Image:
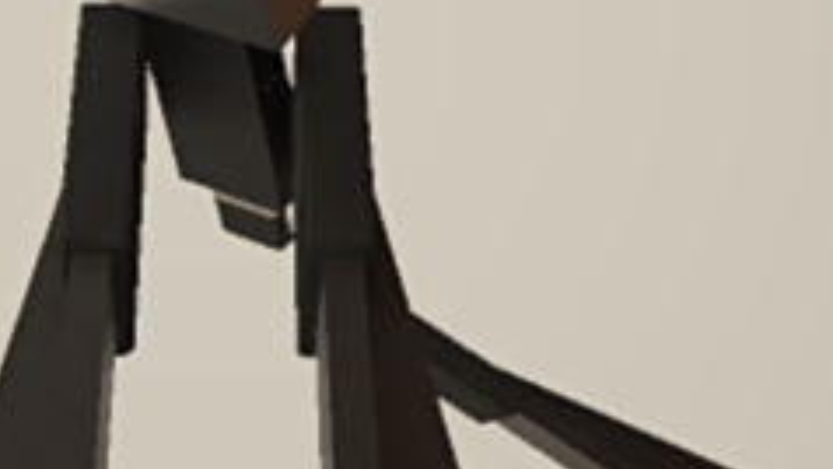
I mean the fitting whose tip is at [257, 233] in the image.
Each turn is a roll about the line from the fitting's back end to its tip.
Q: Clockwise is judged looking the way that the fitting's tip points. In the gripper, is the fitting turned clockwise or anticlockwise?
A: Clockwise
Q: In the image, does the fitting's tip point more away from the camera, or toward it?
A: Away
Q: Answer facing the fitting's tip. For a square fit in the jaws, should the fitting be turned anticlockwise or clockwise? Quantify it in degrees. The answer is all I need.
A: Clockwise, 31 degrees
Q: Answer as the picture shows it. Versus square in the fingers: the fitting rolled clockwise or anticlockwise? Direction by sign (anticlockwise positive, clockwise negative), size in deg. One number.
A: -31
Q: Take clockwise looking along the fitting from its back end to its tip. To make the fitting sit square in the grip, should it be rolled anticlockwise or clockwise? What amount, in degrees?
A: Anticlockwise, 31 degrees
